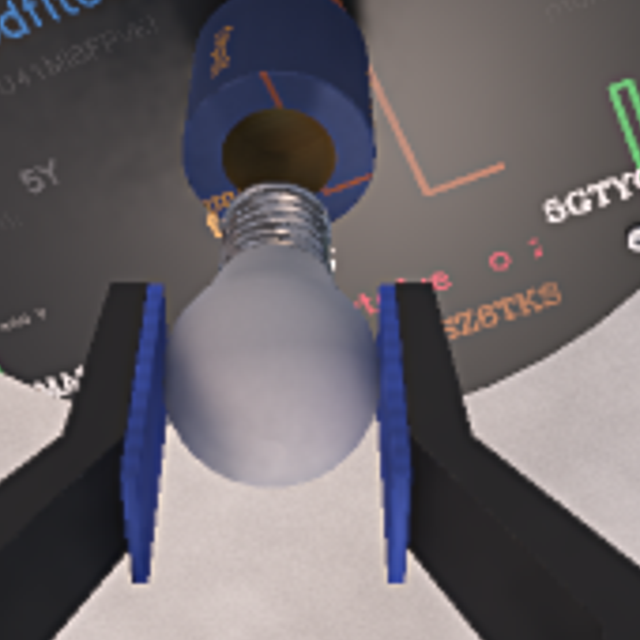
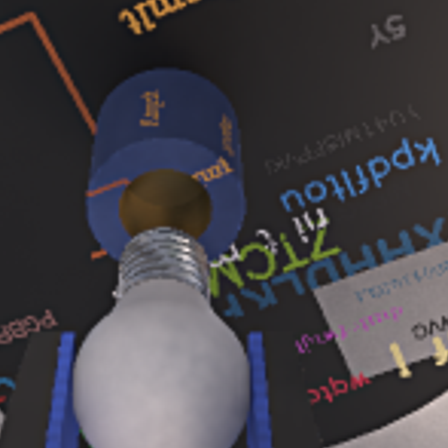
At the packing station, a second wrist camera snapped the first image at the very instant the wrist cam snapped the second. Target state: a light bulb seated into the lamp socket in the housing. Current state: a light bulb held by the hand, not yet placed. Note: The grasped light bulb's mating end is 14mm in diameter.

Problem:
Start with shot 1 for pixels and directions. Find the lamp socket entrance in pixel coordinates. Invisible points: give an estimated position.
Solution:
(278, 157)

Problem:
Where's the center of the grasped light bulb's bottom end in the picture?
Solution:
(277, 225)

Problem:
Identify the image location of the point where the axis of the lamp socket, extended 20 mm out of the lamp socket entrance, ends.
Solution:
(276, 243)

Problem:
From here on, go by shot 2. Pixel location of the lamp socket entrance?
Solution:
(165, 210)

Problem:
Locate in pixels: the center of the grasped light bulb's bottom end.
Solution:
(164, 263)

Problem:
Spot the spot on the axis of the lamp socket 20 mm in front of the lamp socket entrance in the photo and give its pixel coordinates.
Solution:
(163, 279)

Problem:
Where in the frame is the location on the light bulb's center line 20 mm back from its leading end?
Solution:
(162, 344)

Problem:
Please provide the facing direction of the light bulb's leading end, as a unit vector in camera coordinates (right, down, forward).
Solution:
[-0.01, -0.58, 0.82]

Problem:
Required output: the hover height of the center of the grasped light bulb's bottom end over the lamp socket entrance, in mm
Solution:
16

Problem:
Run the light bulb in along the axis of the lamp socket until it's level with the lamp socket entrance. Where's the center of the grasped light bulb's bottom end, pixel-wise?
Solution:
(165, 209)

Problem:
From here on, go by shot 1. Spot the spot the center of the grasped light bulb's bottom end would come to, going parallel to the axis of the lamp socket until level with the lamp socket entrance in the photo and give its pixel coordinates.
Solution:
(279, 158)

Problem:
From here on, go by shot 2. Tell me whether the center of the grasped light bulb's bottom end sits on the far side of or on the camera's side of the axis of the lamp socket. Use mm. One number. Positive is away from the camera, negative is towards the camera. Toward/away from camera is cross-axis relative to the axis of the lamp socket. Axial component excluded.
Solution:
0
